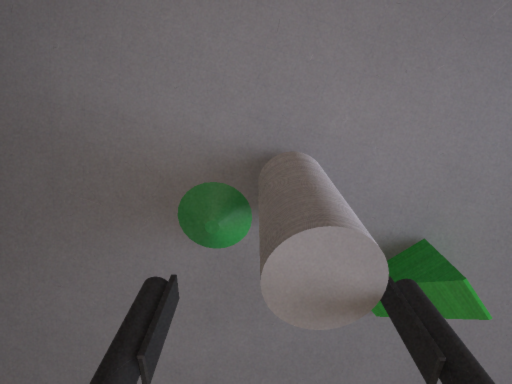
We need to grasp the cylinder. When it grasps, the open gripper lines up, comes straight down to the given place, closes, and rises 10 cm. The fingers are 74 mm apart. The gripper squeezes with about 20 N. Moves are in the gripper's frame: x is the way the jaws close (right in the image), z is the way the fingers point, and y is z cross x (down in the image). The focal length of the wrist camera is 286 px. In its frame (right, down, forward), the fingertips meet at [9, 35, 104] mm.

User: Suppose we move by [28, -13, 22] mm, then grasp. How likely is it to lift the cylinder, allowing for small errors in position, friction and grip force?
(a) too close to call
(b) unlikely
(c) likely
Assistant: a
